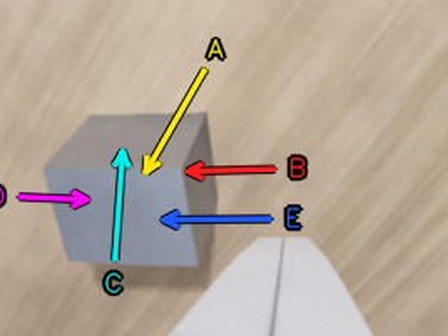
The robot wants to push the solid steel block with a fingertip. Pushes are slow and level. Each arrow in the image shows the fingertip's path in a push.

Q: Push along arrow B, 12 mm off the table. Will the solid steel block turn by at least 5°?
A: No.
